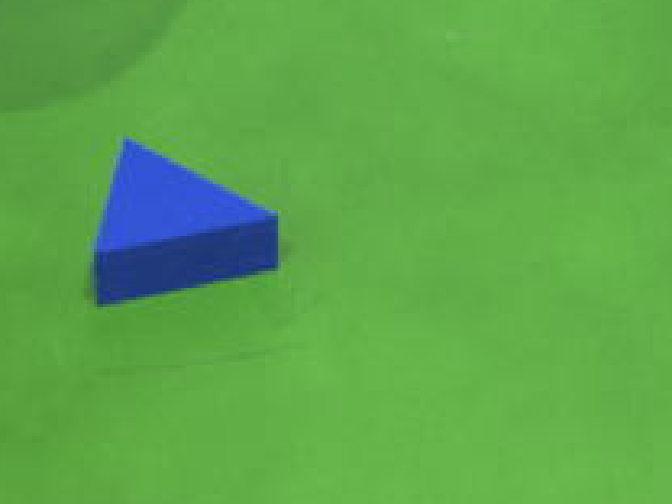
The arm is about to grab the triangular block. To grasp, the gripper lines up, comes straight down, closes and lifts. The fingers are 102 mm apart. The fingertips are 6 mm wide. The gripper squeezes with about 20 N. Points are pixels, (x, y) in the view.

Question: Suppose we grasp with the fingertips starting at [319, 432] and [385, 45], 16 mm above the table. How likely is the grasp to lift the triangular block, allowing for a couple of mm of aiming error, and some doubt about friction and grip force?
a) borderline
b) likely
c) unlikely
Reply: c
